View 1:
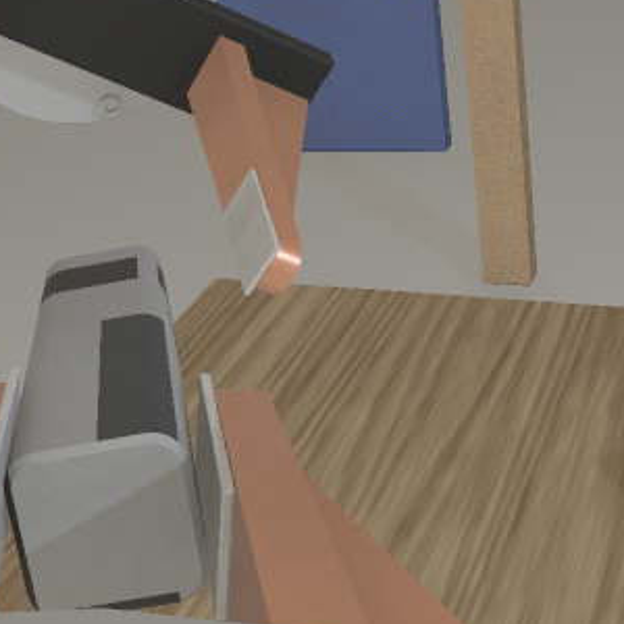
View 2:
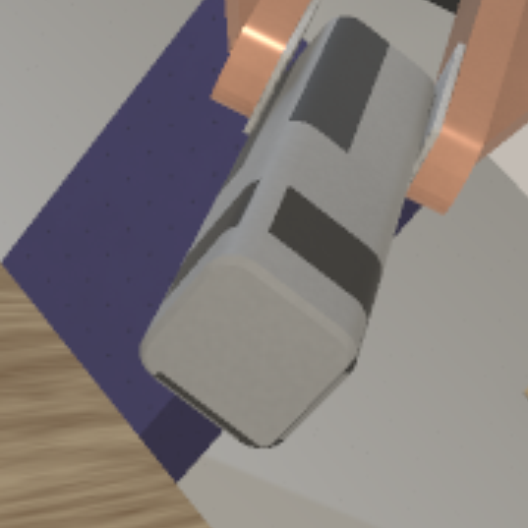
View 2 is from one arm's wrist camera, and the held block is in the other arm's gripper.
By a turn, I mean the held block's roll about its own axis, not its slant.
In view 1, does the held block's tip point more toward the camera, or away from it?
Away
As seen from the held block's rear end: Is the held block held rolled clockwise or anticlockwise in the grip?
Anticlockwise
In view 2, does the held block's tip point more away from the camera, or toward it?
Toward
